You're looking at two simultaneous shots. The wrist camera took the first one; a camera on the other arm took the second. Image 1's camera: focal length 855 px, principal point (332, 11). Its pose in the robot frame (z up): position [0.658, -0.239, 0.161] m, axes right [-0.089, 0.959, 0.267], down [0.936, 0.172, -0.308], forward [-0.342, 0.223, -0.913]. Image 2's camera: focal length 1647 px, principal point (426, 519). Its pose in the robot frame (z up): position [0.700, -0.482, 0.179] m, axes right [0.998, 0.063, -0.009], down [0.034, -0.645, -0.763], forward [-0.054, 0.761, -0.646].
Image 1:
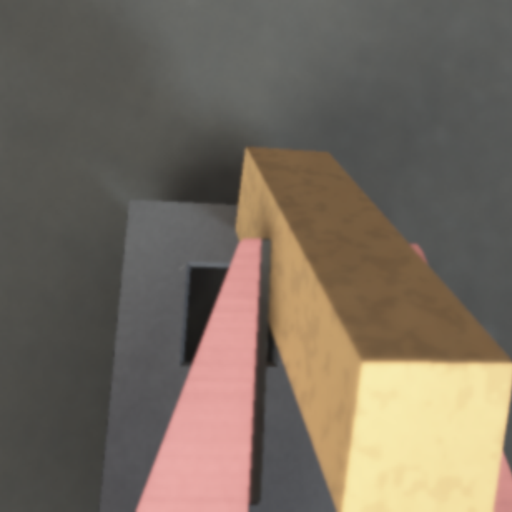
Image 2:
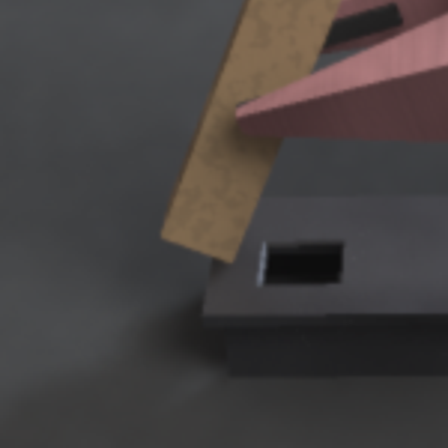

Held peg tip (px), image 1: (282, 190)
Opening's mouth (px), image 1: (232, 313)
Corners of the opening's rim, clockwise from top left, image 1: (190, 265), (277, 268), (274, 362), (183, 362)
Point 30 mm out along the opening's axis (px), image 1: (269, 317)
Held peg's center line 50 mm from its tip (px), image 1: (363, 328)
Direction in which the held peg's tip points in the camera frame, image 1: [-0.24, -0.10, 0.97]
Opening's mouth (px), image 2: (301, 262)
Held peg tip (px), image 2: (200, 231)
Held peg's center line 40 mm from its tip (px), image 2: (271, 48)
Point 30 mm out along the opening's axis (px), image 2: (292, 116)
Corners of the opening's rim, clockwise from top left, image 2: (266, 243), (341, 242), (338, 282), (261, 283)
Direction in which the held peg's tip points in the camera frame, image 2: [-0.40, 0.70, 0.59]
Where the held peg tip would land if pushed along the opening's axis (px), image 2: (201, 245)
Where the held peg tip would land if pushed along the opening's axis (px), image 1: (278, 192)

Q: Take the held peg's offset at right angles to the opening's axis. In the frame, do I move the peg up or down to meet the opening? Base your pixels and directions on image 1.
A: down

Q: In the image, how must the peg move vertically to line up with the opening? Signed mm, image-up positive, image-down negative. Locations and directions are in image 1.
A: -19.5 mm

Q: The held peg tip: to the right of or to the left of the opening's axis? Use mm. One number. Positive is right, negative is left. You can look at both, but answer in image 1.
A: 7.2

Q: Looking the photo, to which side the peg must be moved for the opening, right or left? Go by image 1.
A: Left

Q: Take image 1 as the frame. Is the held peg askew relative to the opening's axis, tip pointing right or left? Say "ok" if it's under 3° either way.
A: ok

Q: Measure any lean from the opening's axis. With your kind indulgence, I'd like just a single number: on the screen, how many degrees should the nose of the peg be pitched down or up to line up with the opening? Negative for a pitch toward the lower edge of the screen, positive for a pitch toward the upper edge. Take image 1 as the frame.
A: -24°

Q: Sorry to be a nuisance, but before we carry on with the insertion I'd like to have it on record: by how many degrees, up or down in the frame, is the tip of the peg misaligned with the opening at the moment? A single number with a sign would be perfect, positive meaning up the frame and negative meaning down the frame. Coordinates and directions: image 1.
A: +24°
